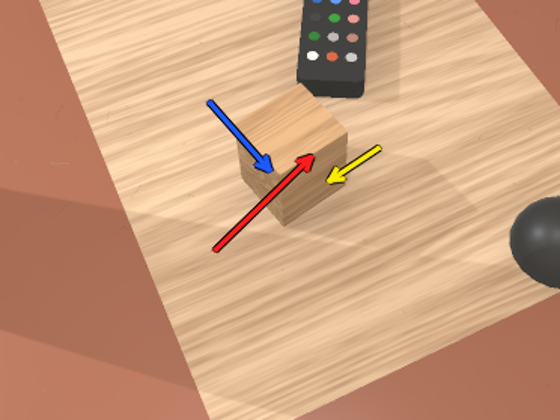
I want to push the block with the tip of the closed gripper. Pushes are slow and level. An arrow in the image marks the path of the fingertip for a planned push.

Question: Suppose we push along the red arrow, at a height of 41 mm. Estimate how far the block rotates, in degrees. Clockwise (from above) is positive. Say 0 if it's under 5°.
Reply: -28
